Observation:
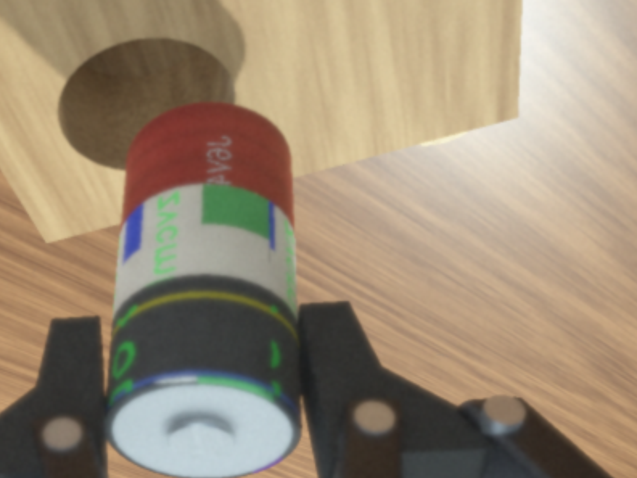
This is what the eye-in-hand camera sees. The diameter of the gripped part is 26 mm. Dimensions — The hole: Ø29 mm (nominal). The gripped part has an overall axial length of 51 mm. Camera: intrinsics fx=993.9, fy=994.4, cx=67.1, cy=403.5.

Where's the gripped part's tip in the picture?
(207, 165)
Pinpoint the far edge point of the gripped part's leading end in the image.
(212, 222)
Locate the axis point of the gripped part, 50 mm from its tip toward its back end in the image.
(201, 434)
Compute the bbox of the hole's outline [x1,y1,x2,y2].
[57, 37, 235, 171]
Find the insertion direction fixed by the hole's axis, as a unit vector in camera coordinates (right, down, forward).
[-0.04, -0.87, 0.49]
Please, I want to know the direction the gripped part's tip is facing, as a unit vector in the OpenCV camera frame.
[0.09, -0.84, 0.54]
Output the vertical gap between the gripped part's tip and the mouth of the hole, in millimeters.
11 mm
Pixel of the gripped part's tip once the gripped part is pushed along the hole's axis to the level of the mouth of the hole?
(200, 114)
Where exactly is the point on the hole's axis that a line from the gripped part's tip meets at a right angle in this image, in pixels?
(151, 160)
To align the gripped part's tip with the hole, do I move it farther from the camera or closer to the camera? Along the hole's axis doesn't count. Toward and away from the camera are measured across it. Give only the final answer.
Closer
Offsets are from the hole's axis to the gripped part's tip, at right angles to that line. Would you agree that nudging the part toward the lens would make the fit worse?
No
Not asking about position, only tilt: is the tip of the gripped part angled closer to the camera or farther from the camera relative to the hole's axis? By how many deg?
Farther, 5 degrees
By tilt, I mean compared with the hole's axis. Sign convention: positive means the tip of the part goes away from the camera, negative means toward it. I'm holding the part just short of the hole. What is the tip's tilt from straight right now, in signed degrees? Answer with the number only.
5
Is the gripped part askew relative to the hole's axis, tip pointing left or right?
Right
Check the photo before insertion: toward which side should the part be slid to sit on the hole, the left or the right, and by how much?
The left, 9 mm
